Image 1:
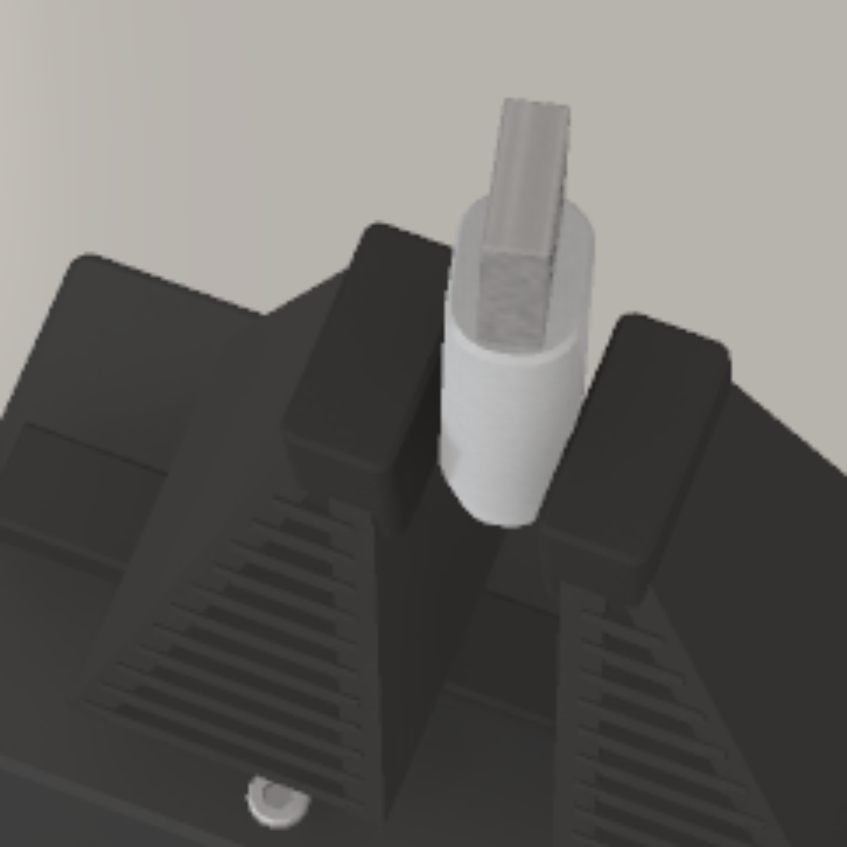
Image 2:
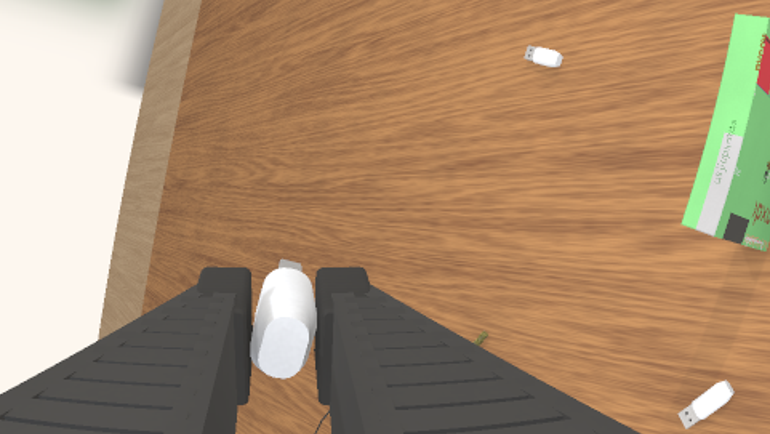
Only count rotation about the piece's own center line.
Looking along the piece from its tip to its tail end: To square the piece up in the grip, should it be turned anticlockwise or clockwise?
clockwise
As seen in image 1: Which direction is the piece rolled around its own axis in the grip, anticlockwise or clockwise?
anticlockwise
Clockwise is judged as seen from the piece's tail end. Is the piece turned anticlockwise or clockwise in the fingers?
clockwise
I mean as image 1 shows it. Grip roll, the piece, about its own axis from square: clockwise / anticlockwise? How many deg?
anticlockwise, 14°
